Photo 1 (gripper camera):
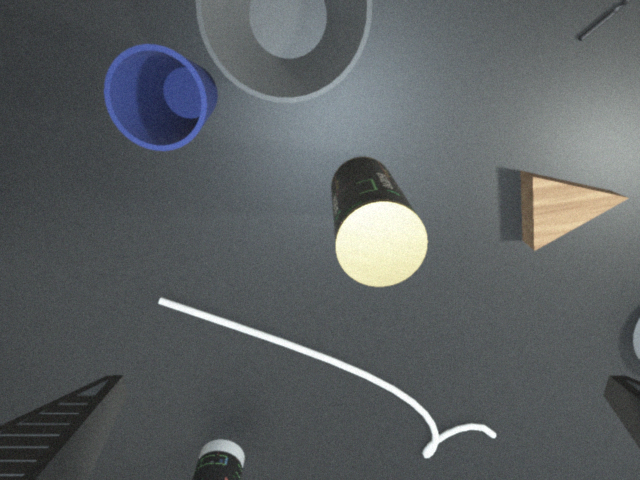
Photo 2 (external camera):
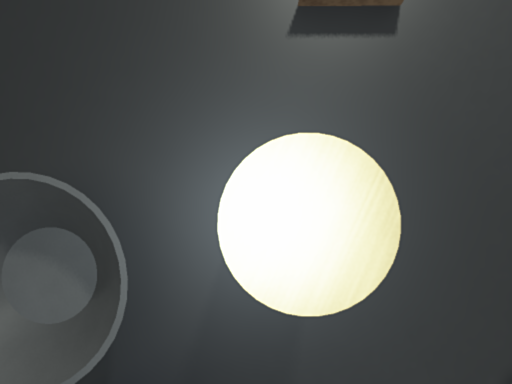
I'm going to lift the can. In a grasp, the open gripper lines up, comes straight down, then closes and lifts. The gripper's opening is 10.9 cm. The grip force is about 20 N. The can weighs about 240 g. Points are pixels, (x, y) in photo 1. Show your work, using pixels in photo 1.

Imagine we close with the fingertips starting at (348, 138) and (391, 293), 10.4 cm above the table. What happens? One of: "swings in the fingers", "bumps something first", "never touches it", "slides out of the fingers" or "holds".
Way in: clear.
The fingers overlap it by 3.0 cm from their tips.
Width at the pads: 5.3 cm
Once gripped, the pads press on it head-on.
Weight: about 240 g
Center of mass: (369, 210), 0.2 cm horizontally from the middle of where it's gripped
The pads can hold that.
Answer: holds
